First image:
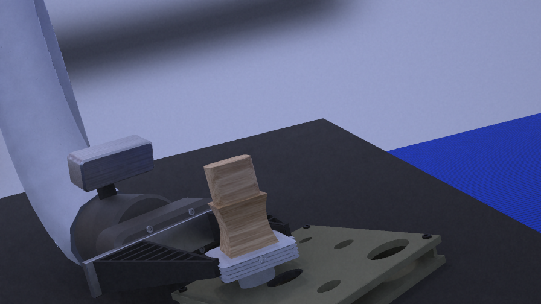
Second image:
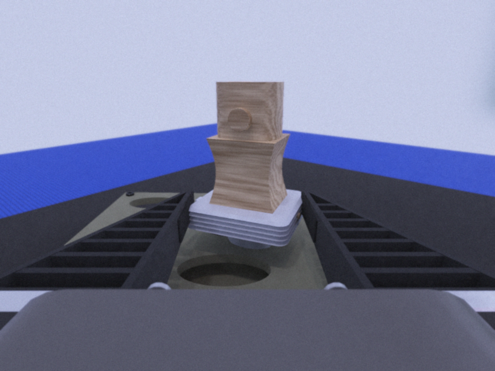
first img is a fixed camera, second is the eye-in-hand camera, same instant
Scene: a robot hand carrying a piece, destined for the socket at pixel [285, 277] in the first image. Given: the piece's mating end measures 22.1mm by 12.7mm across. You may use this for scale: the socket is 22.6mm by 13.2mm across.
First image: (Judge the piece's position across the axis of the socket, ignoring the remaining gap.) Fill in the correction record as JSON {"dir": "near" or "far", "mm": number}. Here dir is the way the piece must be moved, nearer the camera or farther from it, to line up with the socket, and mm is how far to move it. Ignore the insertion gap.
{"dir": "near", "mm": 4.5}
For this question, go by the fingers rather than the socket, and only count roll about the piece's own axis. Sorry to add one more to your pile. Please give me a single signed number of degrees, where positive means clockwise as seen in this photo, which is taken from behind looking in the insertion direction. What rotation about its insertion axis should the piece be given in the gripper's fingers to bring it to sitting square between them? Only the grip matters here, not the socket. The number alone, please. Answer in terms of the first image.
-21.7
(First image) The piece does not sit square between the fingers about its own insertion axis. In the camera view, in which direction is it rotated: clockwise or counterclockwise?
Clockwise
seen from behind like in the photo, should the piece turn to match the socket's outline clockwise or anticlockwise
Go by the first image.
anticlockwise
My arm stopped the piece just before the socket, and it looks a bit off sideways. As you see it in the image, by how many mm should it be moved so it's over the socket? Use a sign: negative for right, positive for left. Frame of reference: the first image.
-15.4 mm
